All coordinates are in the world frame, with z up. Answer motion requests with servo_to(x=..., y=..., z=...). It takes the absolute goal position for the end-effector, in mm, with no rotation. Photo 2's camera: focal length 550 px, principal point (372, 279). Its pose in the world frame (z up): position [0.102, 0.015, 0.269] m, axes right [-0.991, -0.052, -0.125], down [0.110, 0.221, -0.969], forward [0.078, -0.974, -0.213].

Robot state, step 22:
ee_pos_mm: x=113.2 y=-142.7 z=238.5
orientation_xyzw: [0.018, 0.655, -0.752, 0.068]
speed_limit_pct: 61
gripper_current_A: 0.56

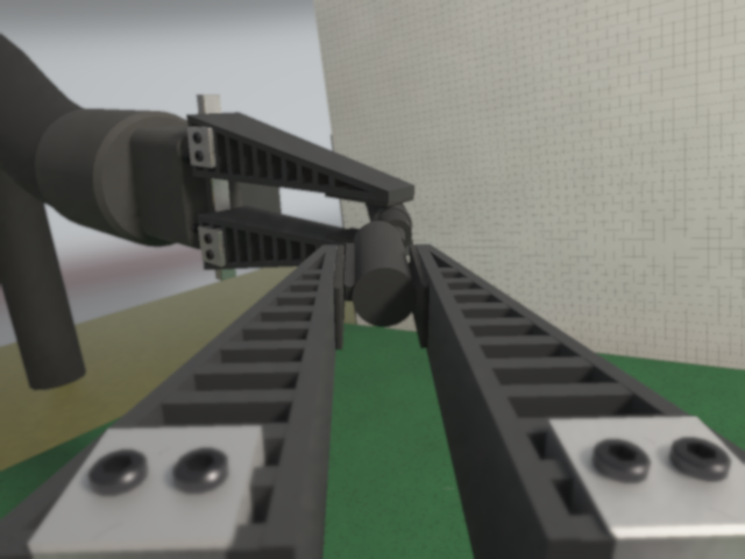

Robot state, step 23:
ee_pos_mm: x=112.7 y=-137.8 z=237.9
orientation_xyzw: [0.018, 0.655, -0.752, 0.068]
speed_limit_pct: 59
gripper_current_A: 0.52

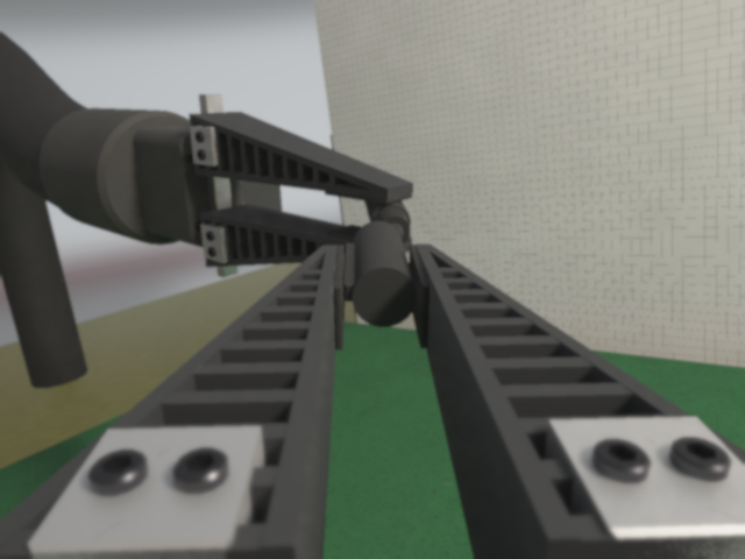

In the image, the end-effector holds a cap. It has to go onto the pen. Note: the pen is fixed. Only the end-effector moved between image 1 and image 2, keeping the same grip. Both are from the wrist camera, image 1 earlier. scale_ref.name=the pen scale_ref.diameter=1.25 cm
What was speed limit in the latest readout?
59%

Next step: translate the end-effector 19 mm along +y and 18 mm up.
servo_to(x=112.7, y=-118.8, z=255.9)
